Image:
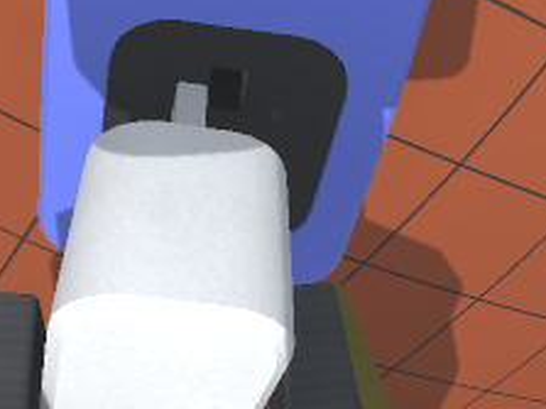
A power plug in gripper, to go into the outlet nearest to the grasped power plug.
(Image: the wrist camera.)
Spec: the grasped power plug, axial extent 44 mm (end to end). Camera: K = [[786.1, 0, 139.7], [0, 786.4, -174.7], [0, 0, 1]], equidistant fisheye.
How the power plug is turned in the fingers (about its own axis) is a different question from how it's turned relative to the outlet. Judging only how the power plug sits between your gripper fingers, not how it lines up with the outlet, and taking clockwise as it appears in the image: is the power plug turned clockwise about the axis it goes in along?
Yes
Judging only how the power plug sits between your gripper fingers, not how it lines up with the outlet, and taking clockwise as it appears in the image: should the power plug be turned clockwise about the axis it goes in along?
No
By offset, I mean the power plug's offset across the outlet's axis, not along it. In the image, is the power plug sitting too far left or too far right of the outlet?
Left
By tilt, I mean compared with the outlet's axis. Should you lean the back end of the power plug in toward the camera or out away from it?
toward
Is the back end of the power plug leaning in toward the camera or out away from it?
away
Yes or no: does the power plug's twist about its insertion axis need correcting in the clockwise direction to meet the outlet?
No
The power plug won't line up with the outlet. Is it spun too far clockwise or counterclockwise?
It's spun 3° too far clockwise.
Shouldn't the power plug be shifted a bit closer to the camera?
No
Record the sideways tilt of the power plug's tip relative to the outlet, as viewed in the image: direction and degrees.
Left, 3°
